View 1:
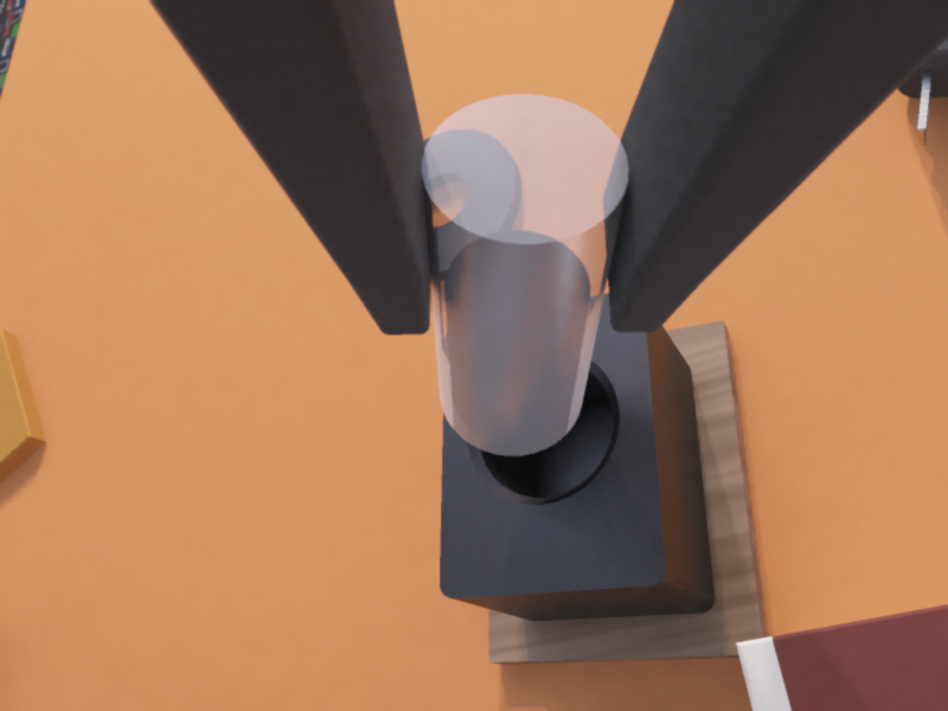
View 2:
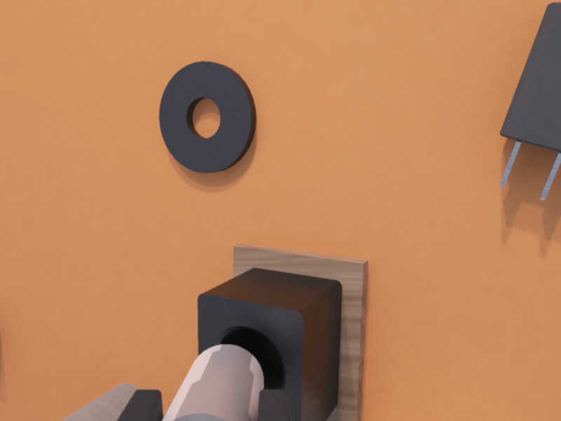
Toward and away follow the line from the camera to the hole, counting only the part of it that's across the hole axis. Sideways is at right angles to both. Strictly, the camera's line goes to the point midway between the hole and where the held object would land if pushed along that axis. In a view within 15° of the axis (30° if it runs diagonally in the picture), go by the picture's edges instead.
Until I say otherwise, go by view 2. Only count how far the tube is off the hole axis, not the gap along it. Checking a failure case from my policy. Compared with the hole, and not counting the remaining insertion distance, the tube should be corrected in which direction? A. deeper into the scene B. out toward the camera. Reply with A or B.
A
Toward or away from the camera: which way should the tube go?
Away from the camera
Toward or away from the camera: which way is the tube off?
Toward the camera
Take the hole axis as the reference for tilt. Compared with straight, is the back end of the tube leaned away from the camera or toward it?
Toward the camera
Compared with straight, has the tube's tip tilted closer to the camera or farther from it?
Farther from the camera.
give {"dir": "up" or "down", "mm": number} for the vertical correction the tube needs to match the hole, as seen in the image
{"dir": "down", "mm": 1.0}
